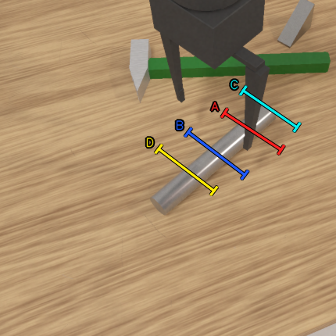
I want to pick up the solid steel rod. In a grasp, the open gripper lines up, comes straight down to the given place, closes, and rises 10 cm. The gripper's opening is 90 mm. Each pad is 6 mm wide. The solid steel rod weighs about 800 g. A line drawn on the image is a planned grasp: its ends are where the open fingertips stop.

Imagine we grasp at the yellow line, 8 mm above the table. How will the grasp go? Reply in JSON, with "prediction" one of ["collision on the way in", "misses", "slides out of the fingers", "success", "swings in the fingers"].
{"prediction": "swings in the fingers"}
